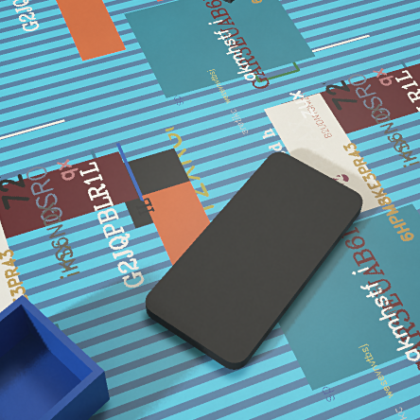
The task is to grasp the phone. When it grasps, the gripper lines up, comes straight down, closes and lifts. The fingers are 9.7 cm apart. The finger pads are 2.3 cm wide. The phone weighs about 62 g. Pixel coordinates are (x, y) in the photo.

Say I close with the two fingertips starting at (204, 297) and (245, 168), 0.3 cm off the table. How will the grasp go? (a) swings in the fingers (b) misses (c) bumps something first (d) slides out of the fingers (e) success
c
